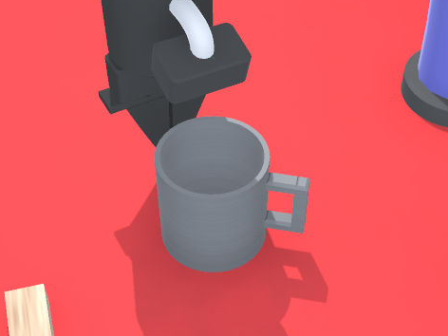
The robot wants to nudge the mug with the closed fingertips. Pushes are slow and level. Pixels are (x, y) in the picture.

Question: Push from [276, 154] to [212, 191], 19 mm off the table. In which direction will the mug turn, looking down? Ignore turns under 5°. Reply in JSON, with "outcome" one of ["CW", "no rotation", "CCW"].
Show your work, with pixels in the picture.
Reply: In the picture, it goes mostly left.
The center of mass is at [221, 202]. Projected to the push's height, it's at [221, 214].
The push's line passes above the center of mass.
Pushing left, above the center of mass, turns it counterclockwise.
Answer: {"outcome": "CCW"}
